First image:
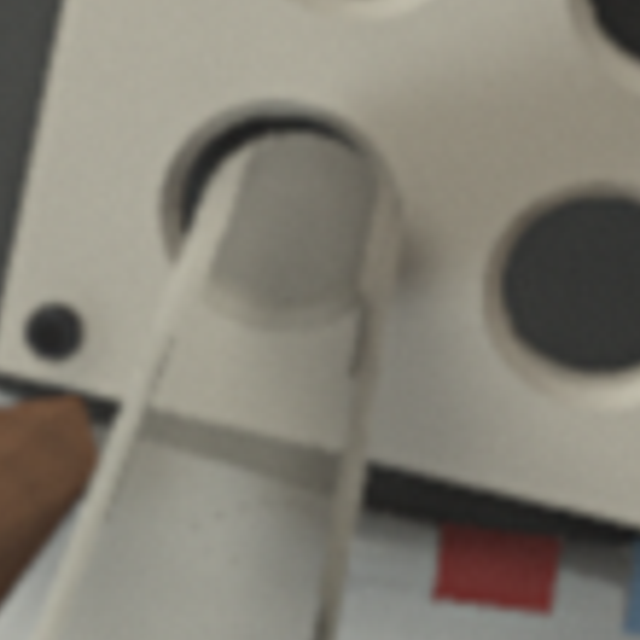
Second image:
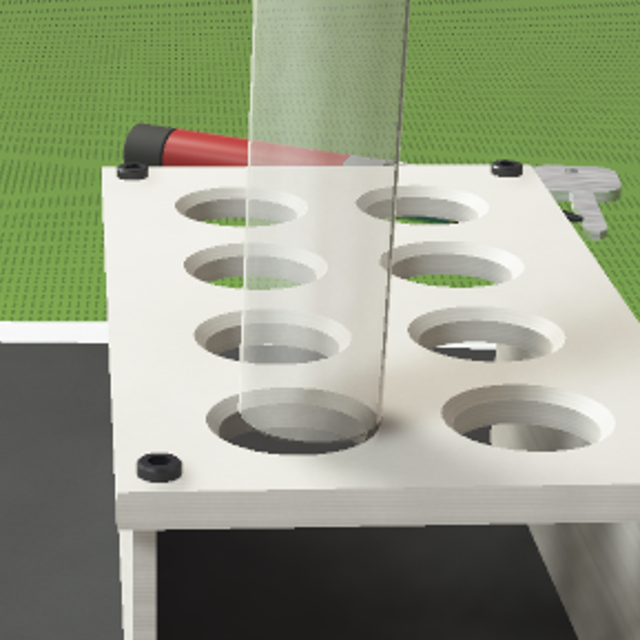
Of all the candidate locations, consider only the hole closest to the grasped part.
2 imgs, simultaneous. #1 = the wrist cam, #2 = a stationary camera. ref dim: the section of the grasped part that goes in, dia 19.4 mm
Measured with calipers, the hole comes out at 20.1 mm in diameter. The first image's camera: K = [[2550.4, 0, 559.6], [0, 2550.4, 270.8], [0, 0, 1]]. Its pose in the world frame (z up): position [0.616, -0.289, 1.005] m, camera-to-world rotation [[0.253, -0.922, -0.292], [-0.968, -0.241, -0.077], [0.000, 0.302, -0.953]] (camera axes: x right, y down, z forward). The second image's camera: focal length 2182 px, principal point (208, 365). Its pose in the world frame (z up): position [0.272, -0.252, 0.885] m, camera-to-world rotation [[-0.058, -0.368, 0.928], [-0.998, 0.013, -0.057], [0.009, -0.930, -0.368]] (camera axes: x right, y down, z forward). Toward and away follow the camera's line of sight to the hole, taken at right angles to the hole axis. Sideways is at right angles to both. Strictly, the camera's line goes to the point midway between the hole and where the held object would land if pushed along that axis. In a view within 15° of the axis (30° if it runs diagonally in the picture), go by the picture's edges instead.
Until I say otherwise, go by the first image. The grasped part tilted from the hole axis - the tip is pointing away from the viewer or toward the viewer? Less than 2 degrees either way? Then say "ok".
Toward
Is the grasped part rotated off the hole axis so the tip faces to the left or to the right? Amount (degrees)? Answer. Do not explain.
Left, 1 degree
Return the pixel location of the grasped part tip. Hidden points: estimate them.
(302, 227)
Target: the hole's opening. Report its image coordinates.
(280, 217)
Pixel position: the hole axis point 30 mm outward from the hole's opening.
(243, 316)
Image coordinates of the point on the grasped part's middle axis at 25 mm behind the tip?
(275, 325)
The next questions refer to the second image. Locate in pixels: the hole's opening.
(292, 420)
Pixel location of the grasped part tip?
(309, 415)
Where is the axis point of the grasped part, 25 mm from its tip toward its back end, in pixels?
(318, 243)
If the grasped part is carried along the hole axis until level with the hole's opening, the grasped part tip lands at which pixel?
(309, 420)
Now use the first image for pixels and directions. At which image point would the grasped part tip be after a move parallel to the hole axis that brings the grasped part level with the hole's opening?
(302, 225)
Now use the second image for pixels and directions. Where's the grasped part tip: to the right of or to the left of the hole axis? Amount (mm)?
Right, 2.3 mm
